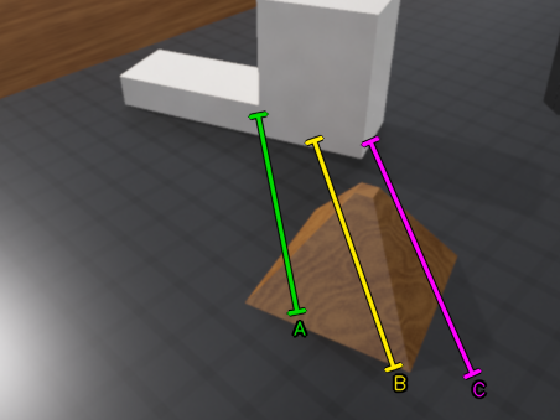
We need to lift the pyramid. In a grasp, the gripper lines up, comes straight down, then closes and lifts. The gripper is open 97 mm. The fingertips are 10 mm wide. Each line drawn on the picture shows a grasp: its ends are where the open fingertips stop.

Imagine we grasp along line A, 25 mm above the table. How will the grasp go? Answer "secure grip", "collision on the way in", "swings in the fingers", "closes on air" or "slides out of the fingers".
closes on air
